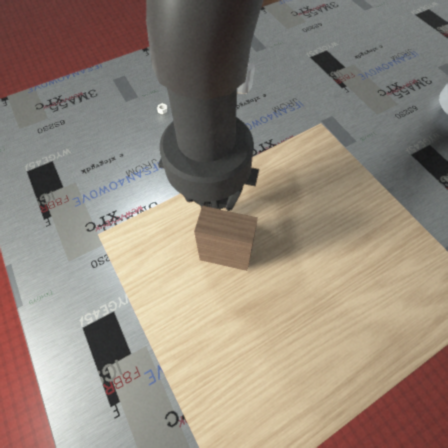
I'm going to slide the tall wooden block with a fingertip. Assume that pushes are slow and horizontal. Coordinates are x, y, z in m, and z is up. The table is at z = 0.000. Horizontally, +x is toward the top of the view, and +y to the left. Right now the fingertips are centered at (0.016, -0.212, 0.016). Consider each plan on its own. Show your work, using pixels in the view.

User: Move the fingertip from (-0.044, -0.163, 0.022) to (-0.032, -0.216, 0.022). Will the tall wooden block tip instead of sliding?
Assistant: Center of mass: (226, 240)
Path: (166, 258) to (214, 249)
The push is 0.022 m up, and the edge of the base is 0.031 m past the center of mass.
Tipping takes table friction over about 1.4, and most tables have less.
Answer: No

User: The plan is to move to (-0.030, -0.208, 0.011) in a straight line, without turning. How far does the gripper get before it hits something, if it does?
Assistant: Path of the gripper's tip: (212, 213) to (207, 251)
Height above the table: 0.016 m to 0.011 m
After 0.016 m, a finger hits the tall wooden block at (212, 221).
Answer: About 0.016 m

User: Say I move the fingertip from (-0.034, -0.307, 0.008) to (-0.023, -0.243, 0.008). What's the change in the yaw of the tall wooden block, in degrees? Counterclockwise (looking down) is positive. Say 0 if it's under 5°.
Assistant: Center of mass: (226, 240)
Path: (294, 255) to (238, 246)
Looking along the push, its line passes 0.009 m right of the center of mass.
Pushing on the right turns it counterclockwise.
Answer: 15
